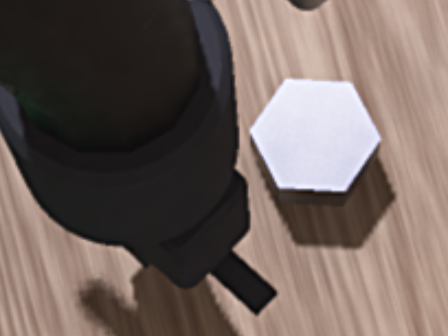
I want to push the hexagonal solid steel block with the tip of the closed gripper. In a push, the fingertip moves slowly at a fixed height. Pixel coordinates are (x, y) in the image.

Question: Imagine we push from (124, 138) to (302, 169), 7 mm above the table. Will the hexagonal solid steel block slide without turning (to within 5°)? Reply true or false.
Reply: false
